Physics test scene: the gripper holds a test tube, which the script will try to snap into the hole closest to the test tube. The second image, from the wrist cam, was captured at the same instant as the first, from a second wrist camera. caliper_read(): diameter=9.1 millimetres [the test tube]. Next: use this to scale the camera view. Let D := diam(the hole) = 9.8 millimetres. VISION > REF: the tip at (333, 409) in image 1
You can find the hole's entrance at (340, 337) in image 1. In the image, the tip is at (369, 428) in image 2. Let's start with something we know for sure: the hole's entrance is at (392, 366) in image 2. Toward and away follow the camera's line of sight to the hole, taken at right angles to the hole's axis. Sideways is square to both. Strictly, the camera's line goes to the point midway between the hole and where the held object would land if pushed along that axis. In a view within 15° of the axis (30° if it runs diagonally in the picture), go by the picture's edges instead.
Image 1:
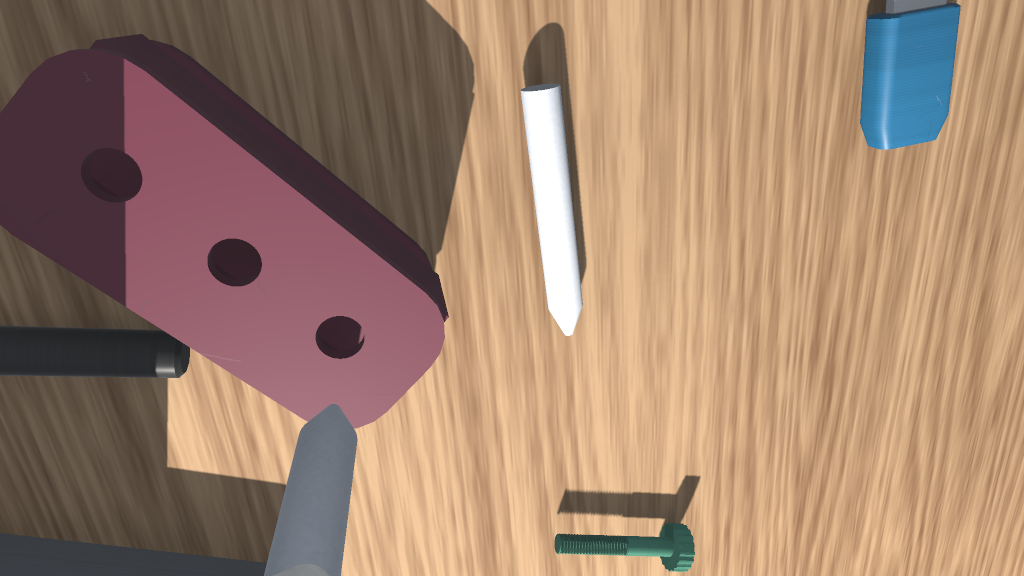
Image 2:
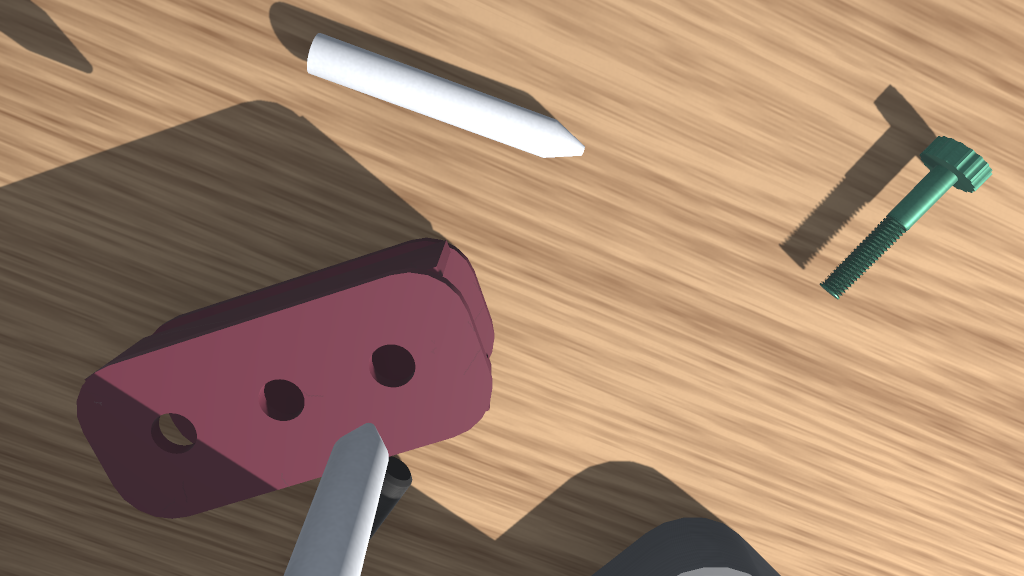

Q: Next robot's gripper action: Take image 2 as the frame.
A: Swing the test tube's tail end 2° left and 4° towards the camera, pivoting on its tip. Then guide it straight in.
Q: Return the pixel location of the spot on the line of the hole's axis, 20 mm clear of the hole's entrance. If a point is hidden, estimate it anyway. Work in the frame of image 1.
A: (335, 387)
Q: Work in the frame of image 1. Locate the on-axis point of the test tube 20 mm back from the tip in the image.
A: (318, 490)
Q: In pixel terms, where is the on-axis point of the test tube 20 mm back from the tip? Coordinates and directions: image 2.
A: (345, 504)
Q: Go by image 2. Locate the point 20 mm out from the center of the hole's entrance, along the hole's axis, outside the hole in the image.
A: (374, 409)
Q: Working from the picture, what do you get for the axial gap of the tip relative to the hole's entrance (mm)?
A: 26.8
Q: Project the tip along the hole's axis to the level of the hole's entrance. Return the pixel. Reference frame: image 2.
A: (393, 366)
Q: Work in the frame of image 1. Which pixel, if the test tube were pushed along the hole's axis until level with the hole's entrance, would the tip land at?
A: (340, 338)
